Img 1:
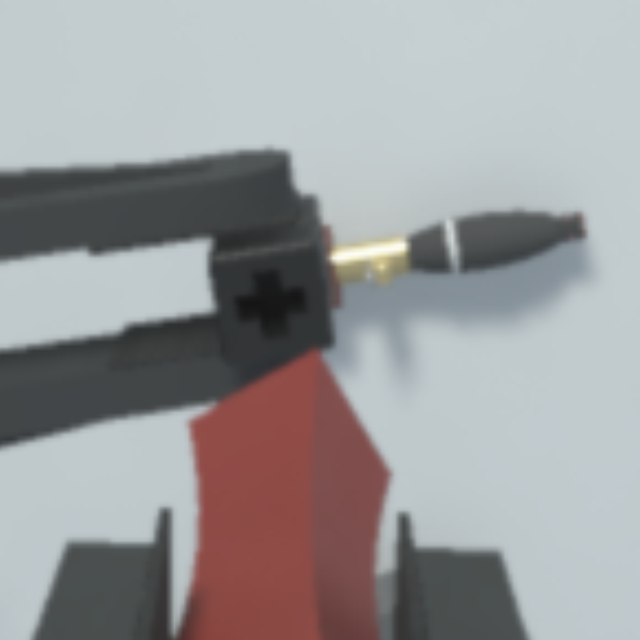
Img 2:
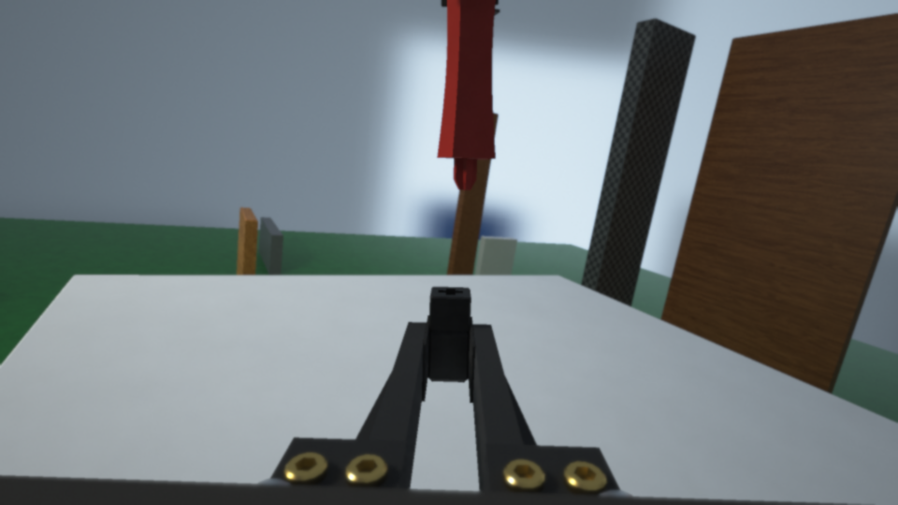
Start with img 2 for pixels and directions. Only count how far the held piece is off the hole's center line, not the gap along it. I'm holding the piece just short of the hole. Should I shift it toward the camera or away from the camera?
I should shift it toward the camera.
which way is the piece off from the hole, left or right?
right
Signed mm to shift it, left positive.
2.8 mm
